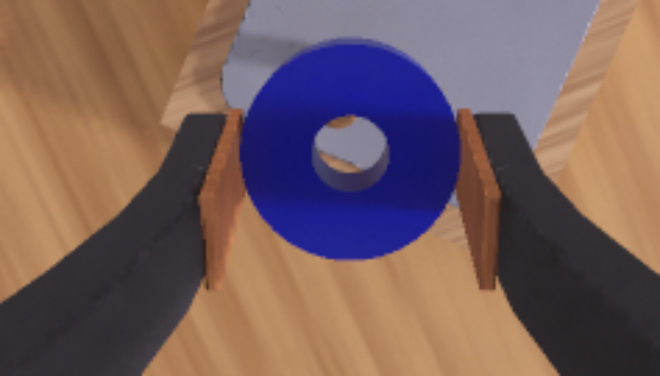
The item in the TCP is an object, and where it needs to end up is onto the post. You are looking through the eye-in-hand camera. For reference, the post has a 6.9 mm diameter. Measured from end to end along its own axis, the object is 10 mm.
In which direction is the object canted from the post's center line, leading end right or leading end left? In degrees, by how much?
0.3° right

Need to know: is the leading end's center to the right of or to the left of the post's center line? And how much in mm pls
2 mm right

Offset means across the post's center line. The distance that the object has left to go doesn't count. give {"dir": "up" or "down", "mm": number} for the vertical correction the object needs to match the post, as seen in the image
{"dir": "up", "mm": 3}
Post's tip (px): (337,107)
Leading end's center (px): (350,138)
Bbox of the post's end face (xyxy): [319, 89, 355, 124]
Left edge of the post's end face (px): (319,107)
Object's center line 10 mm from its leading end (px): (350,154)
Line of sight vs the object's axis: 11.5°
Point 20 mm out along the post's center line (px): (335,131)

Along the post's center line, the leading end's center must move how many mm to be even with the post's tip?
Unclear when looking along the axis: about 0 to 14 mm. A look from the side would settle it.
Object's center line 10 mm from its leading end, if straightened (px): (350,153)
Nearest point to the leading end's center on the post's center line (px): (336,118)
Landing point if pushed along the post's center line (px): (350,124)
